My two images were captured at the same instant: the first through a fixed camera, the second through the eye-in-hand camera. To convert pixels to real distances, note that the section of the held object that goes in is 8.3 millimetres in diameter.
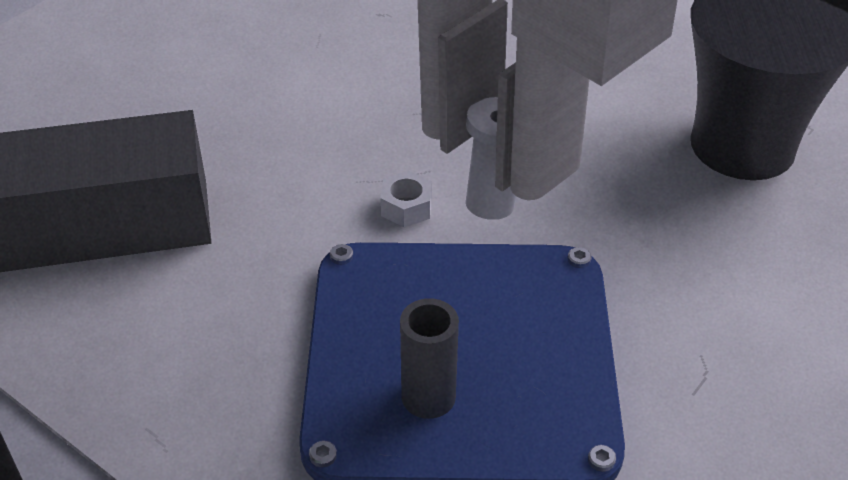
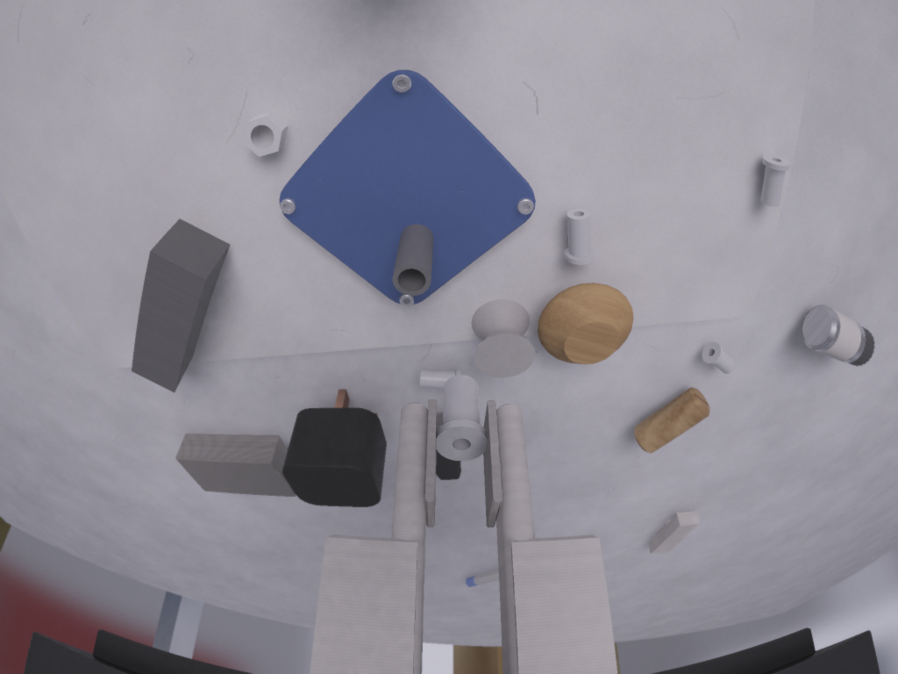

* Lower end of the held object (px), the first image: (489, 204)
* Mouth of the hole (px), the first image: (429, 320)
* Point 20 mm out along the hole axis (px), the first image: (430, 252)
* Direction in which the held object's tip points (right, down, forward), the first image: [-0.07, 0.75, 0.65]
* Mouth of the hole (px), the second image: (411, 280)
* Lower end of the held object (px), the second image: (461, 388)
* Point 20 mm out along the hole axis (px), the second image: (406, 321)
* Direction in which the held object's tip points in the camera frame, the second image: [0.02, -0.59, 0.81]
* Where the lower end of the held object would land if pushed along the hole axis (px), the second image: (459, 282)
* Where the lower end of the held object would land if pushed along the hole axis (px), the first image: (479, 363)
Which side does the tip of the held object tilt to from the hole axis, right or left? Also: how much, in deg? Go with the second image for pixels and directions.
1° right
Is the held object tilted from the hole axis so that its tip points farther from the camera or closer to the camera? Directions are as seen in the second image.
Farther
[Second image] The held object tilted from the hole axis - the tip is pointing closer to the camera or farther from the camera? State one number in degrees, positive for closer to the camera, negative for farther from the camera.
-6
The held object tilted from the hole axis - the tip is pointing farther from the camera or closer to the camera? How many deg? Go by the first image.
5° closer
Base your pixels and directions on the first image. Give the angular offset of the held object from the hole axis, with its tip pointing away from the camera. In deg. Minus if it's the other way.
-5
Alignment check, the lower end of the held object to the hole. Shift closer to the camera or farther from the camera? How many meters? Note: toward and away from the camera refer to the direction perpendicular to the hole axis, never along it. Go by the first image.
0.0105 m farther
